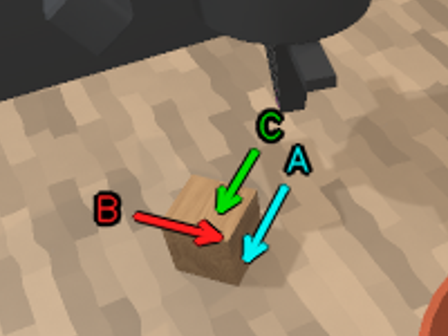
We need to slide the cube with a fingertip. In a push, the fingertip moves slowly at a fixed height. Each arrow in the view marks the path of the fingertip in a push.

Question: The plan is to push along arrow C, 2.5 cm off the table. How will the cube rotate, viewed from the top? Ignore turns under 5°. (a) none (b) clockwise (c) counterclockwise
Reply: a

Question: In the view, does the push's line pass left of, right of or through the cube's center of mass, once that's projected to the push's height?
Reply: Through it

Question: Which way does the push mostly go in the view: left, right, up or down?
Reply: down

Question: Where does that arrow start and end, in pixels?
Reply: From [254, 152] to [220, 209]
